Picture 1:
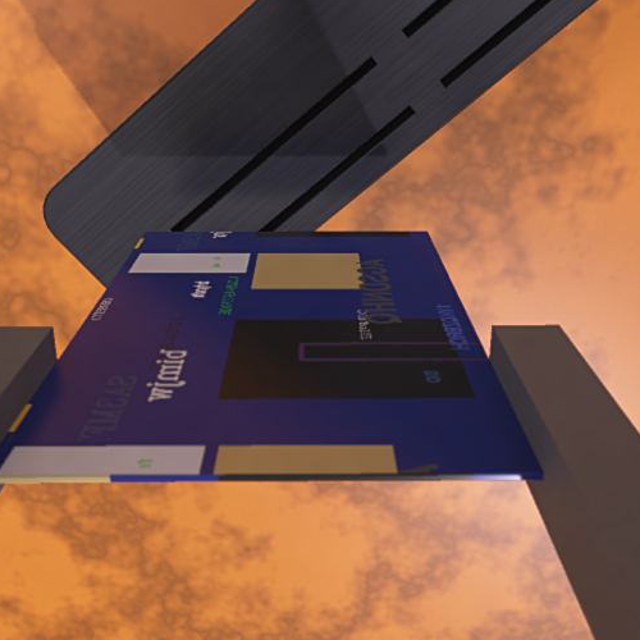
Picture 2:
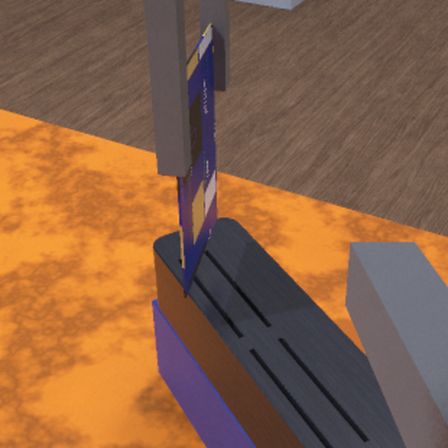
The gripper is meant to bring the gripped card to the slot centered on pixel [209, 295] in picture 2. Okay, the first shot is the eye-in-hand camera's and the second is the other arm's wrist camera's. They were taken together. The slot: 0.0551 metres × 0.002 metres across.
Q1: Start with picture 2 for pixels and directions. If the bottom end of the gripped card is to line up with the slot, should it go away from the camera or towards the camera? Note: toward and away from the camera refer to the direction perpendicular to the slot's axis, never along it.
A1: towards
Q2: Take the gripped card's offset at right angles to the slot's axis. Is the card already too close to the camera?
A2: No
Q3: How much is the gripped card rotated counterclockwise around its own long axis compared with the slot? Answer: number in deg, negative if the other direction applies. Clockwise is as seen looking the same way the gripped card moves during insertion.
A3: -40.0
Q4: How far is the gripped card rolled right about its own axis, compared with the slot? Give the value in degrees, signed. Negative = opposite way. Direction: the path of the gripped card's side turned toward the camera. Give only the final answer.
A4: -40.0
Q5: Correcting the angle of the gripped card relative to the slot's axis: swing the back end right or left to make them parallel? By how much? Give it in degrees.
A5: 0.0 degrees
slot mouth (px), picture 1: x=308, y=195
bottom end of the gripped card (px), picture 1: x=286, y=233
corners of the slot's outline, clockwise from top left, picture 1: x=210, y=271, x=408, y=106, x=414, y=114, x=216, y=277
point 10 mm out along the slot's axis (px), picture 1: x=308, y=207
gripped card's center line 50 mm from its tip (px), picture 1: x=276, y=333
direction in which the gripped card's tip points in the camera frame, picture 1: [-0.01, -0.37, 0.93]
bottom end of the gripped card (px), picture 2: x=202, y=254
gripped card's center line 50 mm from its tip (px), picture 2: x=197, y=146
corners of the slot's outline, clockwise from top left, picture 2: x=178, y=260, x=182, y=259, x=243, y=335, x=238, y=337
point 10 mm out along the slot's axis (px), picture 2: x=208, y=276
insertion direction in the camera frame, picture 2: [0.04, 0.80, 0.59]
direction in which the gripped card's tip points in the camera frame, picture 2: [0.04, 0.80, 0.59]
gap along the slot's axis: 17.4 mm
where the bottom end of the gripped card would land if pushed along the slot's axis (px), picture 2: x=203, y=288
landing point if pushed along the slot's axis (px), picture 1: x=289, y=210
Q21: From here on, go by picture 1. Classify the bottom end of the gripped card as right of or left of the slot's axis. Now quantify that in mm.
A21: left, 4.2 mm
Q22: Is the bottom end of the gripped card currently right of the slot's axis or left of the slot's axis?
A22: left
